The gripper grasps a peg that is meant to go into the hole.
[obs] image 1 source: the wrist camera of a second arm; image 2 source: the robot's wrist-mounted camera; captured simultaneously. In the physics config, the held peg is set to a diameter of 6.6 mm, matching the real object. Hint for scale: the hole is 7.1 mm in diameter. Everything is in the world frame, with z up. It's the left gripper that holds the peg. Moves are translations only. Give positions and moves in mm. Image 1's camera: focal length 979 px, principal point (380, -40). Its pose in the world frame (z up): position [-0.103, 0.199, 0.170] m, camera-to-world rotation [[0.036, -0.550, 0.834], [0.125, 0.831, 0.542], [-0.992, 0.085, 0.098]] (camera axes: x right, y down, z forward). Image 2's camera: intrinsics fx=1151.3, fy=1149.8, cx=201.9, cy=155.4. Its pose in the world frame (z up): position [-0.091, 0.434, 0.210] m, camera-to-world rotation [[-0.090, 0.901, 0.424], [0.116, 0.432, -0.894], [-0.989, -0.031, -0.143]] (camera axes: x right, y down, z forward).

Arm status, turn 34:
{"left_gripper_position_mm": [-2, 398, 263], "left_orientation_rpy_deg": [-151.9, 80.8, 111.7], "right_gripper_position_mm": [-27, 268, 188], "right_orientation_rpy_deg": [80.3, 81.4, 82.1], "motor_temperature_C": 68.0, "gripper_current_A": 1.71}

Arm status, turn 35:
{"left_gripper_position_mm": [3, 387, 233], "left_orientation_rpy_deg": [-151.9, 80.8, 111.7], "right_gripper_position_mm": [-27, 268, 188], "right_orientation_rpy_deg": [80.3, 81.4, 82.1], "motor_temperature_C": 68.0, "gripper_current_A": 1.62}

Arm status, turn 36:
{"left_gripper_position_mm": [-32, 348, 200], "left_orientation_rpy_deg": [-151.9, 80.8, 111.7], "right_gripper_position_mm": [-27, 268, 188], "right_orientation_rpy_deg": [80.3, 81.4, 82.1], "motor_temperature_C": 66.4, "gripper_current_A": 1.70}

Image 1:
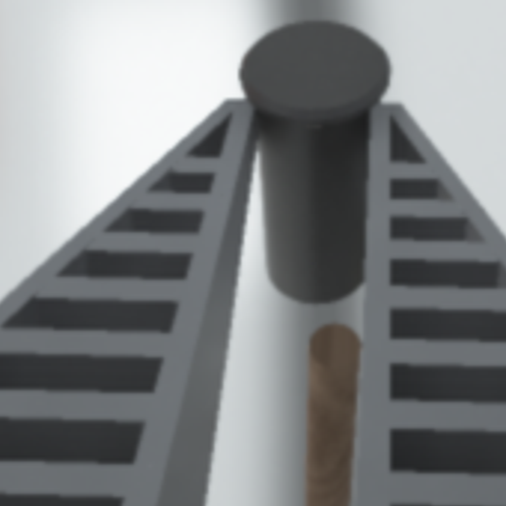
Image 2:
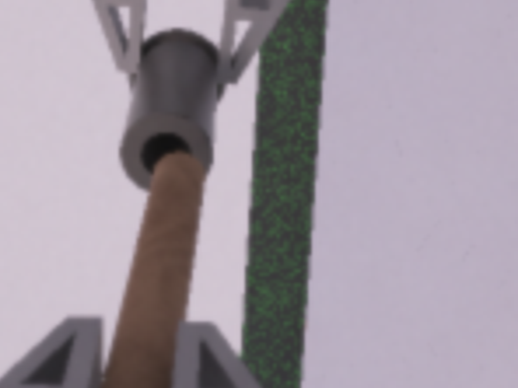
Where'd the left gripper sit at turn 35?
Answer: [3, 387, 233]
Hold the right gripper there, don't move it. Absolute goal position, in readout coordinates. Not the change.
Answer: [-27, 268, 188]
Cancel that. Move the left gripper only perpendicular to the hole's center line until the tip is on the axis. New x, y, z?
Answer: [-29, 348, 202]
